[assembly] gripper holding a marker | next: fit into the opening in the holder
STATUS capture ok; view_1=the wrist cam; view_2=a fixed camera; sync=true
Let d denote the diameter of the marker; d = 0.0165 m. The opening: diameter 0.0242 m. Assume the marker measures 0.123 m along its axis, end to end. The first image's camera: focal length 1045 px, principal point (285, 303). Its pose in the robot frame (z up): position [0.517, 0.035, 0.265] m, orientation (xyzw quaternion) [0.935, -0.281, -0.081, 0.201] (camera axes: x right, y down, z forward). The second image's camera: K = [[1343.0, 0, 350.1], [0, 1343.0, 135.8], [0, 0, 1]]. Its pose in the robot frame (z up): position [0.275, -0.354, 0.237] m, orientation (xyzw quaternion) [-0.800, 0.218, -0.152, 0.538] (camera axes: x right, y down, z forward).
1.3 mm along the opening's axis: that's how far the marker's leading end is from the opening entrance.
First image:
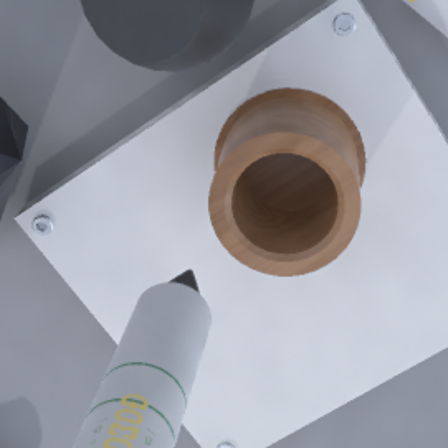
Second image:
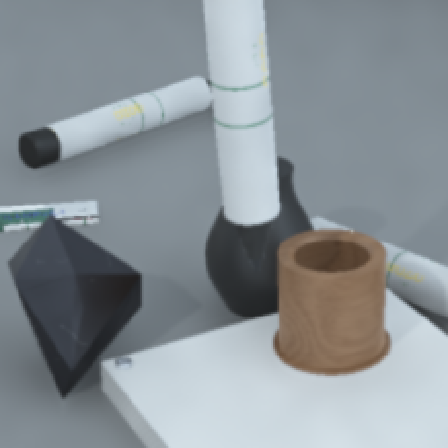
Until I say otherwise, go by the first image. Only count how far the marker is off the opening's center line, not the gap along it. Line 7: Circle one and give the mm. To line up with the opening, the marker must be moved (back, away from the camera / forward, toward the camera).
Forward, toward the camera, 20.3 mm

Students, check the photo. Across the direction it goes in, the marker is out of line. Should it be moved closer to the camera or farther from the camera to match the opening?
Closer

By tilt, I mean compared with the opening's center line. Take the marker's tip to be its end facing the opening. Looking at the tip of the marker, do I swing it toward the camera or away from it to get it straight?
Away

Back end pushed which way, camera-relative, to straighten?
Toward the camera.

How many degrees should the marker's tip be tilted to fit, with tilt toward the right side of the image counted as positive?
-2°

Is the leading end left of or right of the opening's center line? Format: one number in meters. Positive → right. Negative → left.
-0.0177

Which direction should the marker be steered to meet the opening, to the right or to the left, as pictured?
It should be steered to the right.
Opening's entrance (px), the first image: (284, 206)
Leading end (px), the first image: (189, 272)
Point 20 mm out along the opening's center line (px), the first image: (280, 239)
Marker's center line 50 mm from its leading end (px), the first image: (144, 393)
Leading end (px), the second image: (257, 269)
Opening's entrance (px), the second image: (331, 252)
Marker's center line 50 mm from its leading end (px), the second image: (243, 122)
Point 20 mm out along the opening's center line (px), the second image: (332, 194)
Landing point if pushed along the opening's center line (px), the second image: (257, 273)
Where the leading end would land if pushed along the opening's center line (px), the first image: (190, 270)
